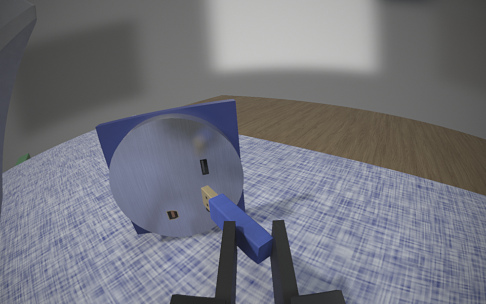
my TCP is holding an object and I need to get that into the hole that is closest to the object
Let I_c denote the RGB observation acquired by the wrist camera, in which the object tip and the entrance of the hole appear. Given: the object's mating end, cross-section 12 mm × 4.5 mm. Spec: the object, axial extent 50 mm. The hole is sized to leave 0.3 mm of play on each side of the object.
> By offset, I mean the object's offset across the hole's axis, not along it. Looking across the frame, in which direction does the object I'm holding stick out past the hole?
To the left.

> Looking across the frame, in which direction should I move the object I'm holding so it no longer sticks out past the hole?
To the right.

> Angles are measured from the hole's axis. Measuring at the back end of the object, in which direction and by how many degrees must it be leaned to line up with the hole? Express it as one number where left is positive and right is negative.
+23°

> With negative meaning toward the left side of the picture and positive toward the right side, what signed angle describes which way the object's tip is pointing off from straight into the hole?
-23°

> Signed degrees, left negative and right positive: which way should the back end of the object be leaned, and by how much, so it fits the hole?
-23°

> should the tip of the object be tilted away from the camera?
yes
